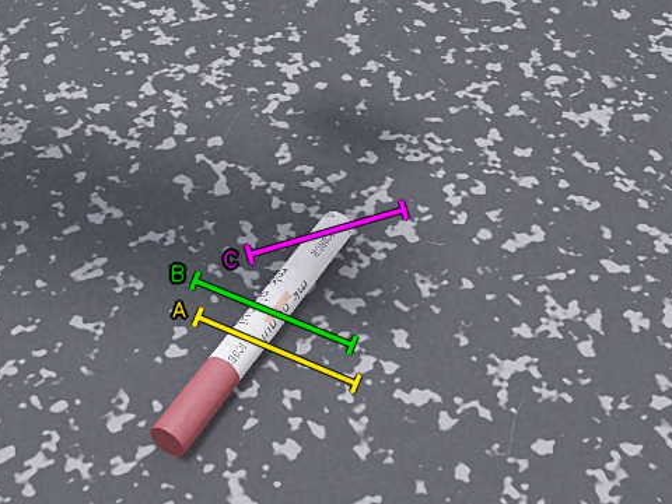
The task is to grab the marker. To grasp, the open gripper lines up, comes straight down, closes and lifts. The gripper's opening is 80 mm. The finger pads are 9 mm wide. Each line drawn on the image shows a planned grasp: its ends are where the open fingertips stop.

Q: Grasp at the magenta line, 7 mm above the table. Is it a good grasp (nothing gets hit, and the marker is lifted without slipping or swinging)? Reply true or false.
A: false
